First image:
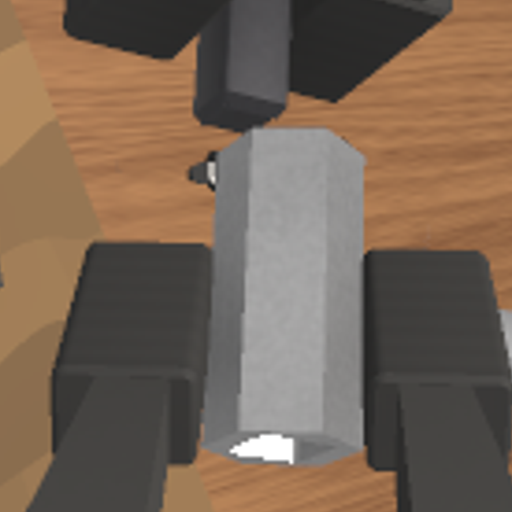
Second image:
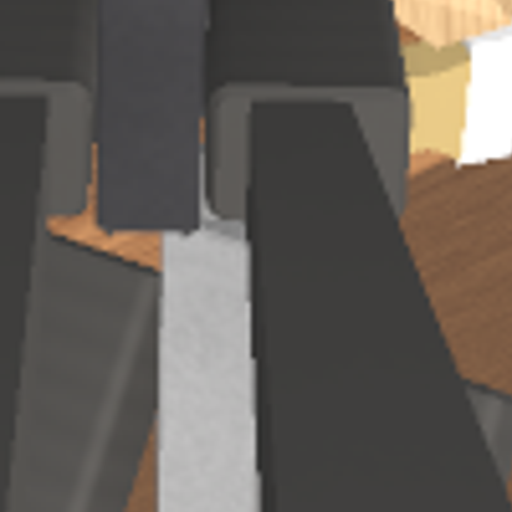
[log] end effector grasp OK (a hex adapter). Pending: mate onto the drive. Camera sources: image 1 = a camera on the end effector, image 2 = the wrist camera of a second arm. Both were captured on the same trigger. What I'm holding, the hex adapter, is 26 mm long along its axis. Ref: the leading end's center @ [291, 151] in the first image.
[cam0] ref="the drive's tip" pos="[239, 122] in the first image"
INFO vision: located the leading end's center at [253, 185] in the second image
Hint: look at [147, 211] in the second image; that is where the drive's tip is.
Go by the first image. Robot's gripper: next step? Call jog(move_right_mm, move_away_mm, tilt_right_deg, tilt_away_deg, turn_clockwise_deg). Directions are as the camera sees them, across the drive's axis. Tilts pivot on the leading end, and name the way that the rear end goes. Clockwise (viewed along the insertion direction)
jog(-4.6, -5.6, 0, 0, -1)
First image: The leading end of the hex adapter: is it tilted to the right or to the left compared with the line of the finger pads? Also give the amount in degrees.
0.0 degrees
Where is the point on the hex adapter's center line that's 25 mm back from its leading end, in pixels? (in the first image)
[282, 436]
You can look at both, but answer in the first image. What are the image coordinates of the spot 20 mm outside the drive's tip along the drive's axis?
[228, 351]
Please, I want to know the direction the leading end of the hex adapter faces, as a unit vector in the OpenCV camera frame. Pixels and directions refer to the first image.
[0.02, -0.86, 0.51]
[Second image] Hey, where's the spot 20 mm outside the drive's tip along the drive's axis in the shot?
[142, 471]
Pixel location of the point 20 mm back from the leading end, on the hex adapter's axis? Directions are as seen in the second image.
[244, 441]
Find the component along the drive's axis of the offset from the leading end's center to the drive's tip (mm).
0.2 mm
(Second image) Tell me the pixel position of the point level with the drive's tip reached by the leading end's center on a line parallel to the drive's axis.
[253, 183]
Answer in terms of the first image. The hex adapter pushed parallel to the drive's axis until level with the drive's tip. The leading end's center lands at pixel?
[291, 150]
